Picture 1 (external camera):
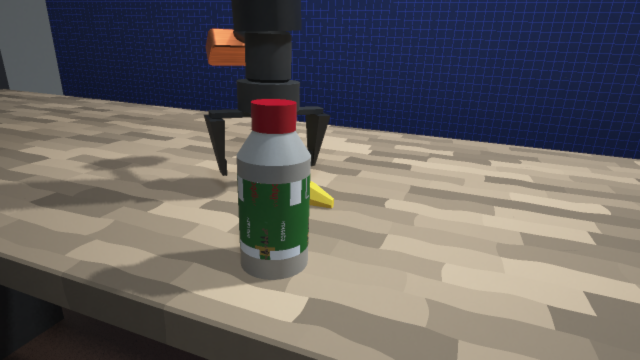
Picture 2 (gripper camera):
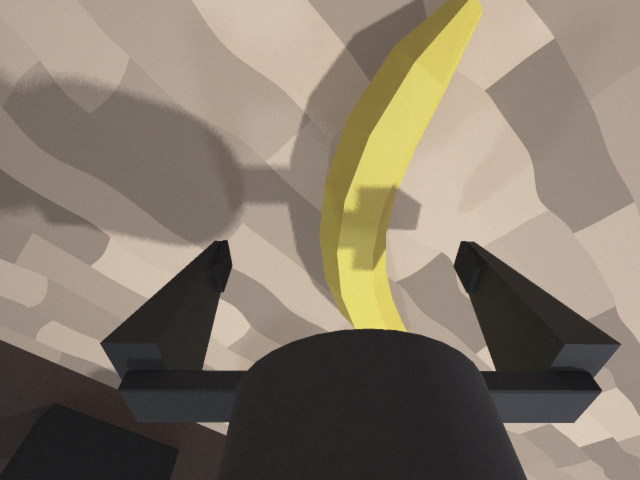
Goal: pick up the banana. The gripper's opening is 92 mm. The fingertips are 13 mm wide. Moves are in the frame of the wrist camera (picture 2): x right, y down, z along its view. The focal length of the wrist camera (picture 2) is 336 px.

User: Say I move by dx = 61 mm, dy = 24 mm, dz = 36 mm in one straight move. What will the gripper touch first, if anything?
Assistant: The banana

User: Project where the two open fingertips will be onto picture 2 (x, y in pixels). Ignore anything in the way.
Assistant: (367, 296) and (546, 296)

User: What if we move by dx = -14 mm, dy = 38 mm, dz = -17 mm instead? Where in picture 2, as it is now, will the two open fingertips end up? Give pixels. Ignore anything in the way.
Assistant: (180, 359) and (437, 360)

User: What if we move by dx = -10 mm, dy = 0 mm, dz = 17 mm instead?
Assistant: (219, 251) and (419, 251)

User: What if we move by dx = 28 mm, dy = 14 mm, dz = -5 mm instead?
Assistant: (297, 289) and (532, 290)

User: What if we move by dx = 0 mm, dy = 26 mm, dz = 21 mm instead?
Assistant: (242, 305) and (438, 306)

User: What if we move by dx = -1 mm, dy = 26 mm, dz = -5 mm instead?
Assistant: (224, 320) and (459, 320)
